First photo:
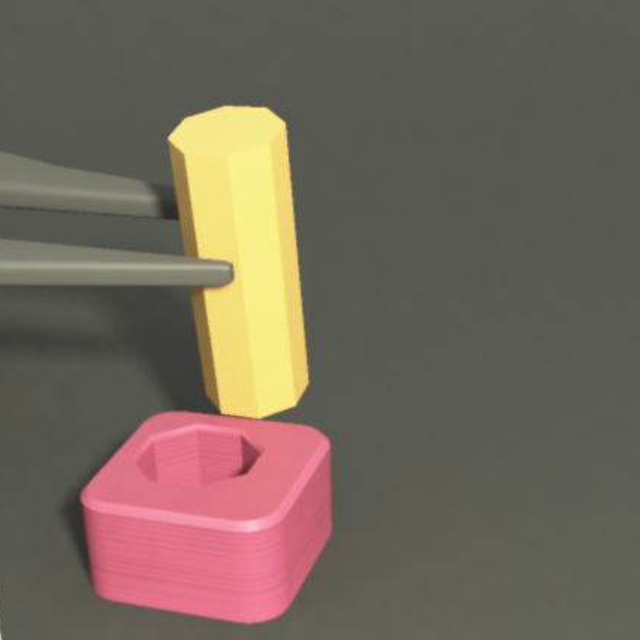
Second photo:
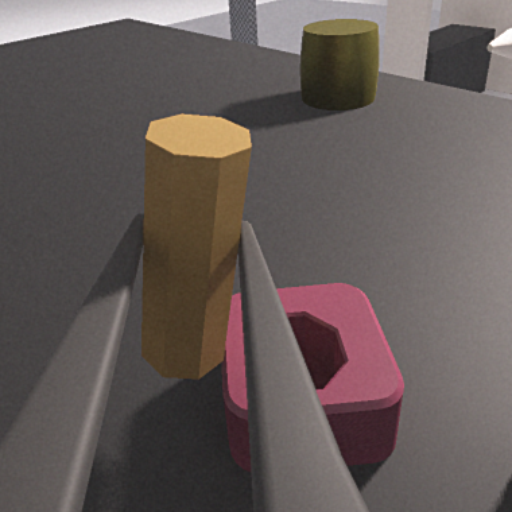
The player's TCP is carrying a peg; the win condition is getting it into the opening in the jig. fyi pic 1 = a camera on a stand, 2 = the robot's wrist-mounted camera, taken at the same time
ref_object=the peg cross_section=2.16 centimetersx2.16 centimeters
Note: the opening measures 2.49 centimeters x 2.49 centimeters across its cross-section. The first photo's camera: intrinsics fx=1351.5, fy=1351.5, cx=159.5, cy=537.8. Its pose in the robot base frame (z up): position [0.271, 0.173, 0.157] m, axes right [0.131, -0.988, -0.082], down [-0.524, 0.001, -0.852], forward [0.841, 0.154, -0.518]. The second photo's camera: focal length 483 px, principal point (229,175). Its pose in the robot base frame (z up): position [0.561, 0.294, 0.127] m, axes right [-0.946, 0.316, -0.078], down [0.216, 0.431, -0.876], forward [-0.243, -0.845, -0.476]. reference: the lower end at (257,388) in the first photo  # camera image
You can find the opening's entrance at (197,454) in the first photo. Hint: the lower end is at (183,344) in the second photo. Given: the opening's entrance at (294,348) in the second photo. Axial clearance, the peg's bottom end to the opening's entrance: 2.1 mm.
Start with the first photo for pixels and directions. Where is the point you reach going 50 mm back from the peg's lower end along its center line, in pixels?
(233,186)
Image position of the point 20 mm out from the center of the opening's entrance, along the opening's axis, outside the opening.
(190,367)
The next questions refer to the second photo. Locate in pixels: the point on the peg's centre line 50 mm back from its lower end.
(195,183)
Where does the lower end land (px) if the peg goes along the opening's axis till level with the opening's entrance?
(184,350)
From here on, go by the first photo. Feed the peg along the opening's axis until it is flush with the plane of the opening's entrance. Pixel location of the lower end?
(257,396)
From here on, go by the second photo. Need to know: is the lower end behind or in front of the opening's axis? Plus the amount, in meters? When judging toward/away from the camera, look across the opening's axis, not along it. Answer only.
behind, 0.0033 m
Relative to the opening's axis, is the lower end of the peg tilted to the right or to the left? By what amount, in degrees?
left, 10 deg
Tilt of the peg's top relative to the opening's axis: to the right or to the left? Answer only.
right
